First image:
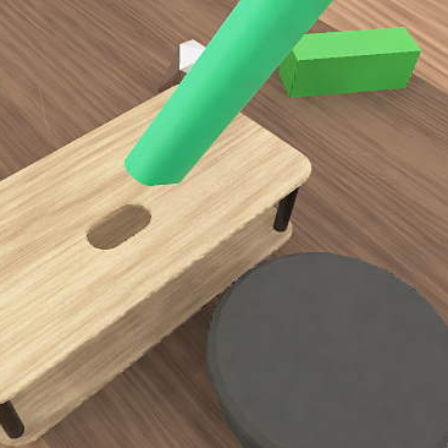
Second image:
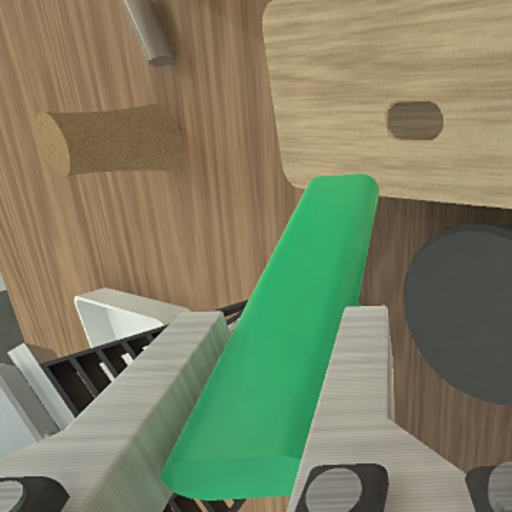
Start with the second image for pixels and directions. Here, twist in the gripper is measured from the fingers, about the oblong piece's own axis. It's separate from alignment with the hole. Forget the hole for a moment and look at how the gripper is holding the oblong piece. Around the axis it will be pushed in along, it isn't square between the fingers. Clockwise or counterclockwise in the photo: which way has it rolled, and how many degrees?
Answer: counterclockwise, 2 degrees
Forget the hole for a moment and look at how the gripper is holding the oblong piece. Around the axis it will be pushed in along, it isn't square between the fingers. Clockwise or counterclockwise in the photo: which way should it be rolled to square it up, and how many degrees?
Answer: clockwise, 2 degrees
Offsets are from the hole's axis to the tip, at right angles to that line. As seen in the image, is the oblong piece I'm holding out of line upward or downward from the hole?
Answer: downward
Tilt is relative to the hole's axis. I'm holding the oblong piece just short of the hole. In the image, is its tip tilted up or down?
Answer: Up
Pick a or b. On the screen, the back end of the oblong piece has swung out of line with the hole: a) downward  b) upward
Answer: a
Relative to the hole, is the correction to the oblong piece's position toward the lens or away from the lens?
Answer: Toward the lens
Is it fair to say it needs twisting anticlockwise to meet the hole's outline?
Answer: Yes
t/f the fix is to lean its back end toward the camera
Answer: false
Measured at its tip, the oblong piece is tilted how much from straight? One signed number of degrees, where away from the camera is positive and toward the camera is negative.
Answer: +29°
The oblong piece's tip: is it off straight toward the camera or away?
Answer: Away, by 29°.
